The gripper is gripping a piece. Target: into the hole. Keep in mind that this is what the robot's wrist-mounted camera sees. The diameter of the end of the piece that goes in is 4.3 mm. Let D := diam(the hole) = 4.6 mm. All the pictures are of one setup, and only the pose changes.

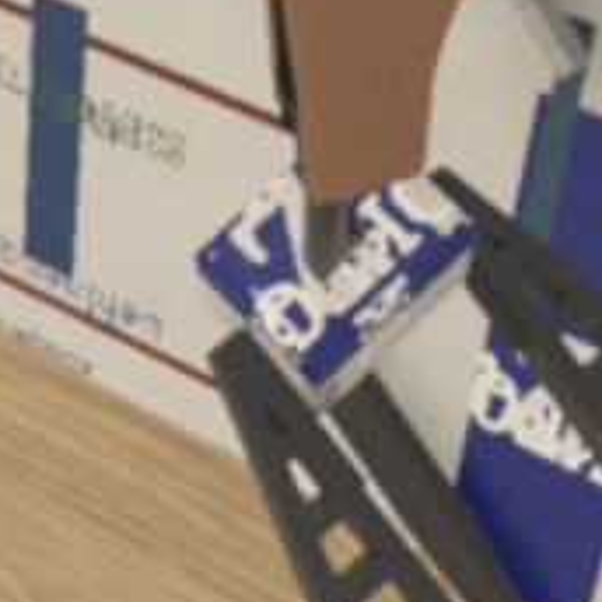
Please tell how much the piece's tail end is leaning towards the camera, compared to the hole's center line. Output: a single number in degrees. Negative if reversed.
-1.2
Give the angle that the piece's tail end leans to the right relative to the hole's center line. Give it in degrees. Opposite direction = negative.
1.7
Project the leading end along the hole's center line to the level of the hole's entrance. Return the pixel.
(321, 286)

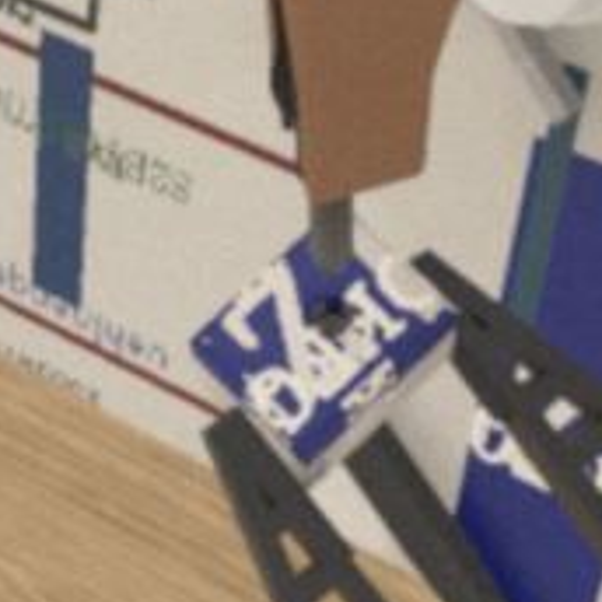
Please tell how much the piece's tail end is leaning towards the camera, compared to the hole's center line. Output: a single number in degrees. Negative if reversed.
0.0
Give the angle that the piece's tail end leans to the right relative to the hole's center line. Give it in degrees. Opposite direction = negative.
0.0
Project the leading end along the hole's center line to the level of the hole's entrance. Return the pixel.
(333, 313)

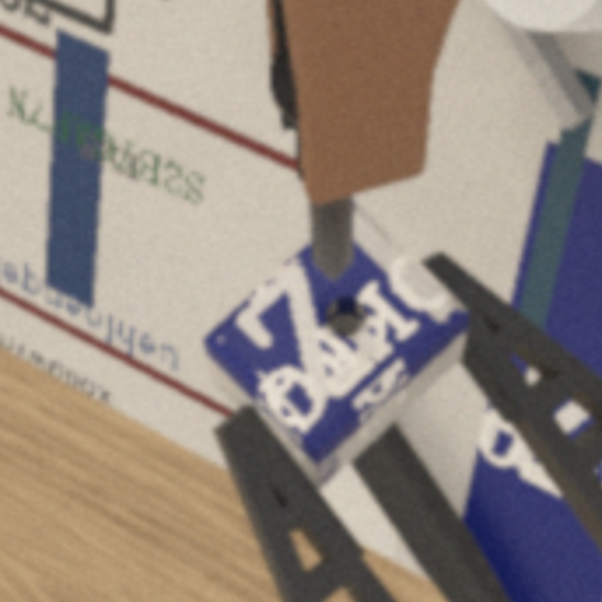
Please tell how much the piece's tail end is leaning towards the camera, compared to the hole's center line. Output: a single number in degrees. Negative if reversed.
-0.6
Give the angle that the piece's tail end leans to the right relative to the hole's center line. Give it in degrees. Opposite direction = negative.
-0.2
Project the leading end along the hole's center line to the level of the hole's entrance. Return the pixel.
(334, 323)

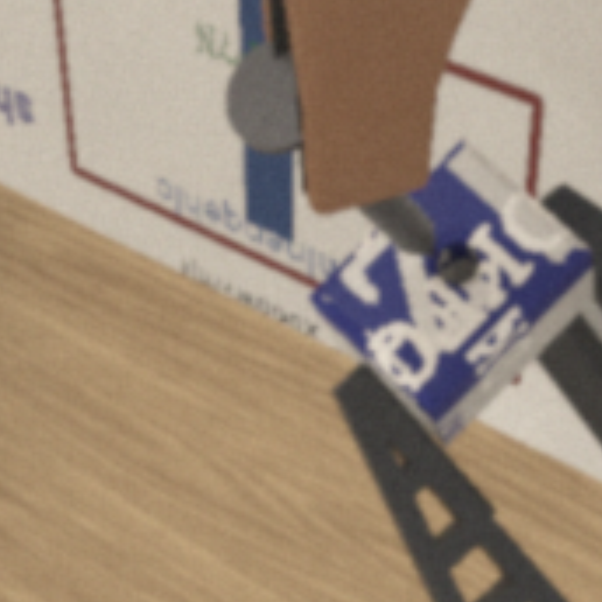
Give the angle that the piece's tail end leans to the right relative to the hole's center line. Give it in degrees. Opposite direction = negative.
-10.5
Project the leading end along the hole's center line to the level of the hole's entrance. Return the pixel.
(434, 258)

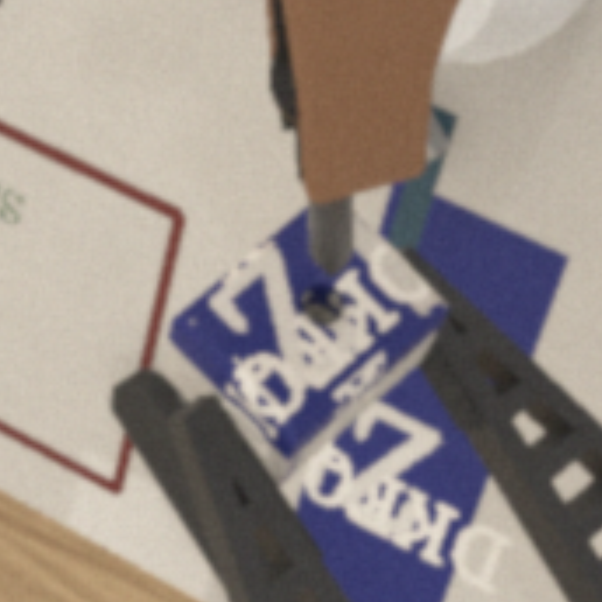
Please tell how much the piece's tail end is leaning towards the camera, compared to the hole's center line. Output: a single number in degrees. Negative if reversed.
5.7
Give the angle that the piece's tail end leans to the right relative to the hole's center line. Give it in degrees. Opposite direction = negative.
-8.4
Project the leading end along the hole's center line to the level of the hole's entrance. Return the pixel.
(327, 285)
